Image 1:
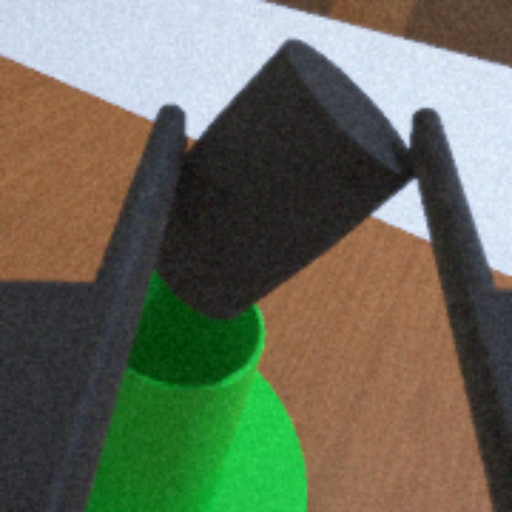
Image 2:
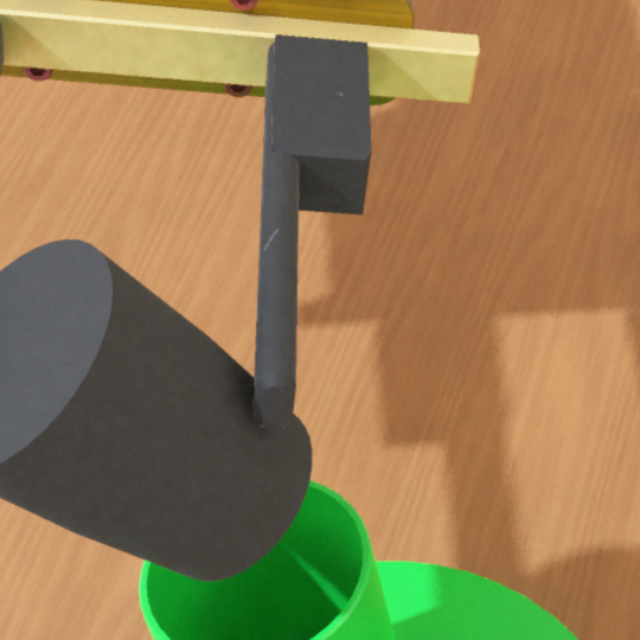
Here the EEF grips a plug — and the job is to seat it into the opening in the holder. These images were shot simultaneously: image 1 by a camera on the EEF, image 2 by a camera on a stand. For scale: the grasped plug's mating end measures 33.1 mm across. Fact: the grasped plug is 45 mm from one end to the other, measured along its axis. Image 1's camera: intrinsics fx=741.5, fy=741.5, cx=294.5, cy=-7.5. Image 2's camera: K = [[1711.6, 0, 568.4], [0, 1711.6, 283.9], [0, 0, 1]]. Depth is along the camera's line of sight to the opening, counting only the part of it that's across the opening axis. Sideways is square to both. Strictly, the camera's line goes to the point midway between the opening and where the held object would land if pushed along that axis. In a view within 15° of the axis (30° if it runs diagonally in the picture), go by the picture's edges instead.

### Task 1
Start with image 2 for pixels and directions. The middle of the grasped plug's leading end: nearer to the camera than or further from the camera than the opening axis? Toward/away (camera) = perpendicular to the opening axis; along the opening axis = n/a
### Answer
Further

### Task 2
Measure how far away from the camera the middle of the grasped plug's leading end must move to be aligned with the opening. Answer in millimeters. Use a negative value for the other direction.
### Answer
-1.5

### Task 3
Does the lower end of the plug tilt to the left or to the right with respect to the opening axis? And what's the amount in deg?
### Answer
Right, 29.0°

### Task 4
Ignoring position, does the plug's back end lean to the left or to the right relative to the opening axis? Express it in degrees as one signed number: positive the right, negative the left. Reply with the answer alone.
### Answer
-29.0
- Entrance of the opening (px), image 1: (181, 316)
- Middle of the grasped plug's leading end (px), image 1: (193, 256)
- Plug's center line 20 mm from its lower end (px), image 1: (262, 190)
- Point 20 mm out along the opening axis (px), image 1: (202, 238)
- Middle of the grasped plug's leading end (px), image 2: (238, 491)
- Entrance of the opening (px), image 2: (255, 566)
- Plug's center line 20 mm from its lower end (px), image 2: (144, 434)
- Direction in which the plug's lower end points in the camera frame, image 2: [0.53, 0.49, 0.69]
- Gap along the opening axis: 16.8 mm
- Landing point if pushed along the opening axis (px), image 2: (260, 556)
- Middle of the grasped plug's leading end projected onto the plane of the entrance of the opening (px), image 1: (176, 322)
